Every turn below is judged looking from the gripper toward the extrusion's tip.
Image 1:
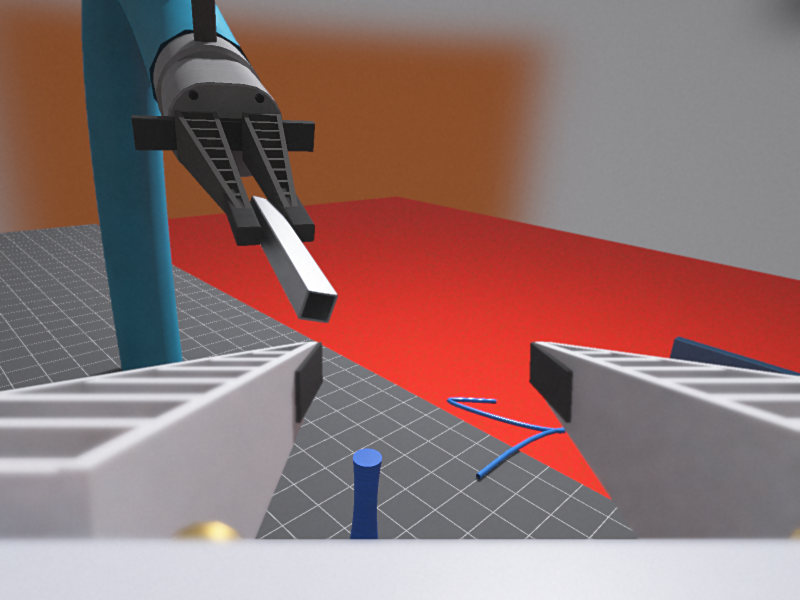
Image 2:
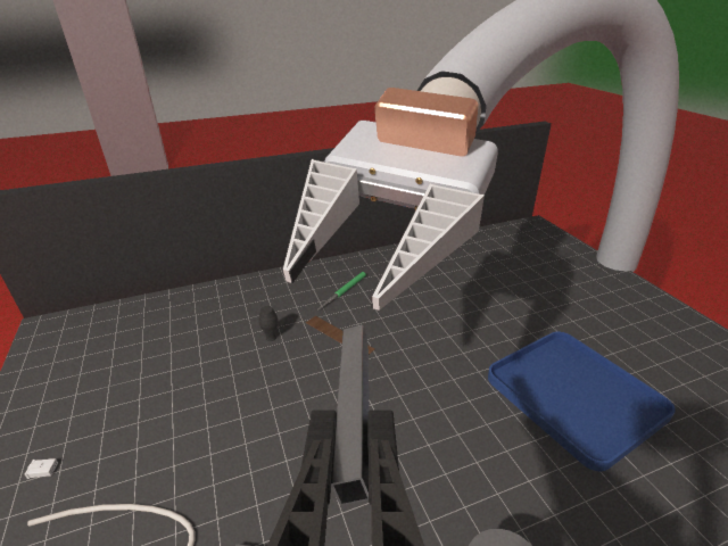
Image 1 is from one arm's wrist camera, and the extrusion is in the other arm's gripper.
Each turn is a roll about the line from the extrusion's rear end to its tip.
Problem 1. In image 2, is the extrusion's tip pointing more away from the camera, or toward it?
away
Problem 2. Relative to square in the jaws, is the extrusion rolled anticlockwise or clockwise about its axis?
anticlockwise
